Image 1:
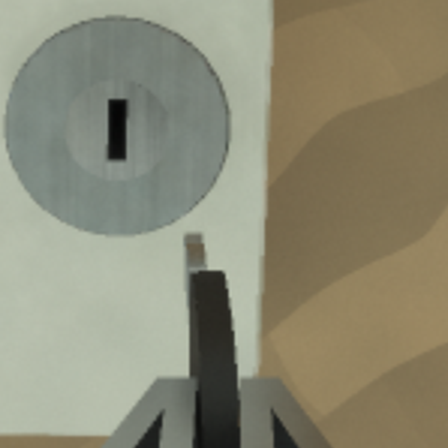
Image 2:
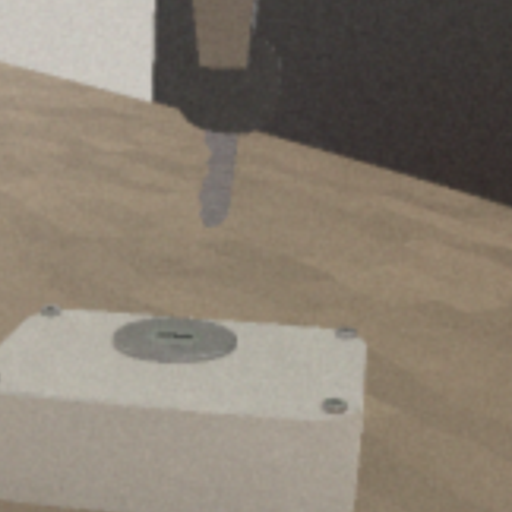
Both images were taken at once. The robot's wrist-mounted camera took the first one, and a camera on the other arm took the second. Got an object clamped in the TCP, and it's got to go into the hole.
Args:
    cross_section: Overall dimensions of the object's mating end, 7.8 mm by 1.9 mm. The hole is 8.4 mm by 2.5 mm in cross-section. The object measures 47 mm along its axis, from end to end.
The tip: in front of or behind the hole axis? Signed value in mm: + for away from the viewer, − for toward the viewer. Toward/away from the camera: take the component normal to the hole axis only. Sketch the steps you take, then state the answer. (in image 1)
Image 1: tip at [192, 245], hole at [117, 130]
Image 2: tip at [210, 226], hole at [174, 335]
Let g be the gap along the axis, d the offset away from image 1's camera, and s the offset to the right in image 1
s ≈ 11.0 mm
In image 1 it looks 10.6 mm out along the axis: 0.29 g + 0.95 d - 0.11 s = 10.6
In image 2 it looks 25.9 mm out along the axis: 0.95 g - 0.09 d + 0.3 s = 25.9
Solving: g = 24.3 mm, d = 5.0 mm
Answer: 5.0

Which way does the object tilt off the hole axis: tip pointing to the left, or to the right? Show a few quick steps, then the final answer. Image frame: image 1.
Tip at [192, 245]
30 mm back along its center line: [208, 392]
If it were straight, that would be at [187, 369]
The difference has a component of 24.2 px to the right
At about 11.04 px/mm, that's 24.2 / 11.04 = 2.2 mm
Its tail end leans asin(2.2 / 30) = 4° that way, so its tip points to the left
Answer: left

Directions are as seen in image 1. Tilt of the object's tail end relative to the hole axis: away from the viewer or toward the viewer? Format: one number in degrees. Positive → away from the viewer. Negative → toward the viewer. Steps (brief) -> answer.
If it were straight, the object would be seen about 21° from end-on
It's seen about 26° from end-on
Its tail end leans 26 - 21 = 5° away from the viewer, so its tip points toward the viewer
Answer: 5

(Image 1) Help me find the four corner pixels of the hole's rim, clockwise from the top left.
[108, 99], [127, 99], [126, 161], [107, 160]

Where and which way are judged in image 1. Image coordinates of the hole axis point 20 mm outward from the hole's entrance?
[104, 179]

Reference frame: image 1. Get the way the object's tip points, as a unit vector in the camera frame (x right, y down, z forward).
[-0.08, -0.28, 0.96]

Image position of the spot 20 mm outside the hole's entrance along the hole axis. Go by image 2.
[176, 253]

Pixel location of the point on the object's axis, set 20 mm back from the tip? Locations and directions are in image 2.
[220, 143]

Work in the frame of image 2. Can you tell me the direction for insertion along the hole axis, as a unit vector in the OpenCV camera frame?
[-0.05, 0.95, 0.31]

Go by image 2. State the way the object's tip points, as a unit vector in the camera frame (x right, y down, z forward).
[-0.13, 0.96, 0.25]

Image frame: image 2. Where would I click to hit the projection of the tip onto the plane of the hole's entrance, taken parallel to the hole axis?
[207, 324]

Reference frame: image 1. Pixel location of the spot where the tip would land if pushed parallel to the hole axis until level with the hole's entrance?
[195, 177]

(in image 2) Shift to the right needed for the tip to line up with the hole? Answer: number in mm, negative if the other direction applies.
-7.8

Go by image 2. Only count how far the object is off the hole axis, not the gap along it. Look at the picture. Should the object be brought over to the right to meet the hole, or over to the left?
left
